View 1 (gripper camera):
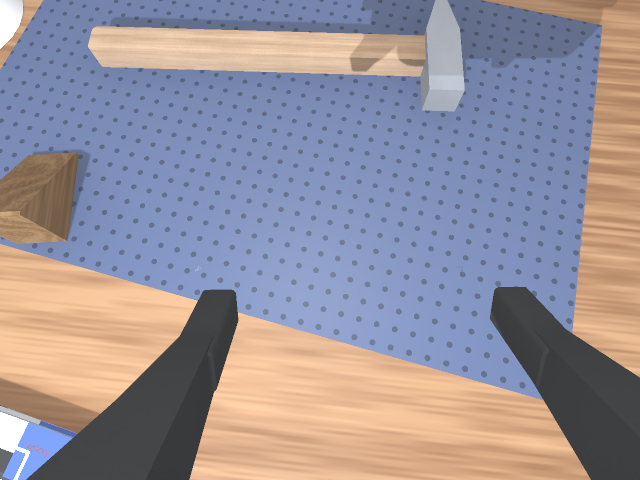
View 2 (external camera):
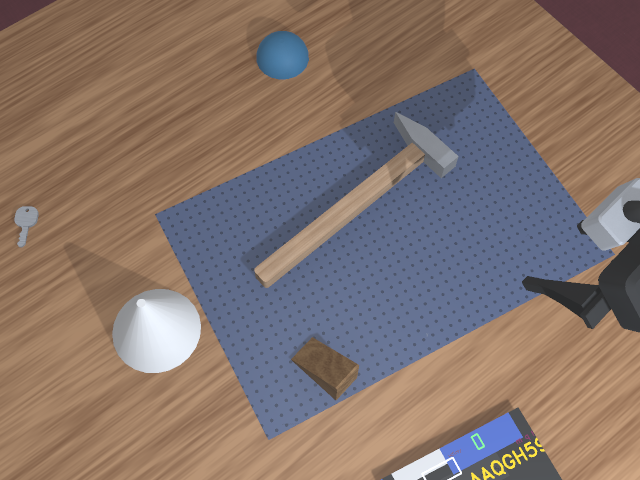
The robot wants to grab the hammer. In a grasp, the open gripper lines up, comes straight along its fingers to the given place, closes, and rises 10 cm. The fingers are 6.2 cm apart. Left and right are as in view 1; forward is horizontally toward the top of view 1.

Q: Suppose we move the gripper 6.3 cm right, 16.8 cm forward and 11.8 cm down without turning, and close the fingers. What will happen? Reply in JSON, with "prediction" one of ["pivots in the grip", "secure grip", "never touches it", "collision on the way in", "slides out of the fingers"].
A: {"prediction": "secure grip"}
